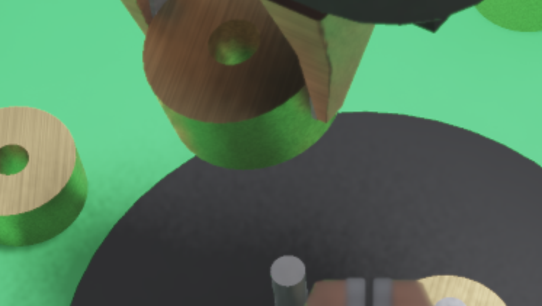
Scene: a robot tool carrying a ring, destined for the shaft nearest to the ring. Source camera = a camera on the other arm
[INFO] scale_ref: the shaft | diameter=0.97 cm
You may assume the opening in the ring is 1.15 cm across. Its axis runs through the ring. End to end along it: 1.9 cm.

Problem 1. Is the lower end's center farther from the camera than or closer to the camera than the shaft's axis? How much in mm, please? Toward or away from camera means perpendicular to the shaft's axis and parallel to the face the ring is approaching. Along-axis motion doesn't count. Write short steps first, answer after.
Lower end at (256, 92), shaft at (287, 270)
Gap along the axis ≈ 76.3 mm
Pushed straight on, it lands at (277, 257)
Its miss has a component of 14.4 px farther from the camera
Scale that way ≈ 3.13 px/mm
Offset = 14.4 / 3.13 = 4.6 mm
Answer: 4.6 mm farther
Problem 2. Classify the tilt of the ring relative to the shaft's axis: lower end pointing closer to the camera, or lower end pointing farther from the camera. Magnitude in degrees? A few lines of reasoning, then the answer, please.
Lower end at (256, 92)
10 mm back along its center line: (245, 67)
If it were straight, that would be at (252, 65)
The difference has a component of 0.8 px closer to the camera
At about 3.7 px/mm, that's 0.8 / 3.7 = 0.2 mm
Its rear end leans asin(0.2 / 10) = 1° that way, so its lower end points farther from the camera
Answer: 1° farther
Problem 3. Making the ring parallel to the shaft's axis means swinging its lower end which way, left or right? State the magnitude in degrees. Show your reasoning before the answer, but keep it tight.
Lower end at (256, 92)
10 mm back along its center line: (245, 67)
If it were straight, that would be at (252, 65)
The difference has a component of 7.9 px left
At about 4.61 px/mm, that's 7.9 / 4.61 = 1.7 mm
Its rear end leans asin(1.7 / 10) = 10° that way, so its lower end points right
Answer: 10° left
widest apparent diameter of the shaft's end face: 35 px
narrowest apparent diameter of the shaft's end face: 30 px
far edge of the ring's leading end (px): (247, 21)
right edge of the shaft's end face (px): (305, 268)
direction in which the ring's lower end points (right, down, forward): [0.16, 0.39, 0.91]
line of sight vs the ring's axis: 37°
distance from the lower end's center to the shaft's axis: 5.3 mm
